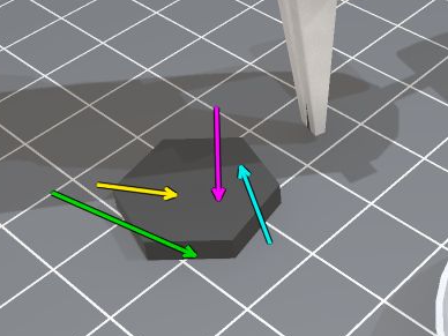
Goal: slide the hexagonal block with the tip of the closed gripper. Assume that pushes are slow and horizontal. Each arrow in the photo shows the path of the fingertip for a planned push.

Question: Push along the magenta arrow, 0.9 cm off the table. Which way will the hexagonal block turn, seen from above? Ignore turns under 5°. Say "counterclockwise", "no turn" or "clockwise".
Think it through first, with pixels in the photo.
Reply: The push goes from (216, 108) to (218, 198).
In the photo, it goes mostly down.
The center of mass is at (197, 195).
The push's line passes right of the center of mass.
Pushing down, right of the center of mass, turns it clockwise.
Answer: clockwise
